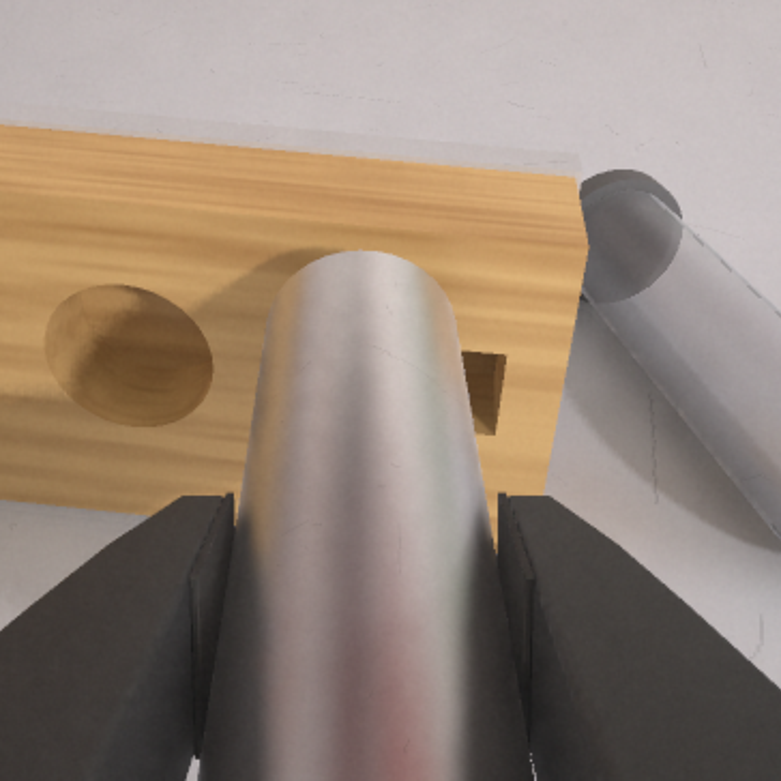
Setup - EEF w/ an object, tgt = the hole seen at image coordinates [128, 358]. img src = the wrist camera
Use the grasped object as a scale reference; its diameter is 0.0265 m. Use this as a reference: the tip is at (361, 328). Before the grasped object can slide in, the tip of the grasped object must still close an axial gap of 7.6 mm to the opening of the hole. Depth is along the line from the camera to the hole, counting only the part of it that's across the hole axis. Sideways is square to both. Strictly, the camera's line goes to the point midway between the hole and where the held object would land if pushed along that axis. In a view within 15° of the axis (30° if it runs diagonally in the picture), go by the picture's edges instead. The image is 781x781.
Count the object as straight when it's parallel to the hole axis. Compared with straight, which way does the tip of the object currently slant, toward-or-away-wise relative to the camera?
Away from the camera

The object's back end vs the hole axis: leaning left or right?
Right

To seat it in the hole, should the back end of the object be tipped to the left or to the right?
left

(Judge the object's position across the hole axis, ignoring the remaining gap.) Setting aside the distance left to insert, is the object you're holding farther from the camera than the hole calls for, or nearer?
Nearer

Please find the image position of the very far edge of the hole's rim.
(108, 420)

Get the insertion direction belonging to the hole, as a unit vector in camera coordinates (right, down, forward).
[0.09, -0.49, 0.87]

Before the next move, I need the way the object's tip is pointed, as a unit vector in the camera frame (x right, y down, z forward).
[-0.03, -0.47, 0.88]

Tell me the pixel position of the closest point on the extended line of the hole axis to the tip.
(113, 387)

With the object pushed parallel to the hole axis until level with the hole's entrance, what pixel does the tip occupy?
(366, 300)

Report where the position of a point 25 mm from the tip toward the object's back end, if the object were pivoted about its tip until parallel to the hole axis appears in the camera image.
(339, 439)
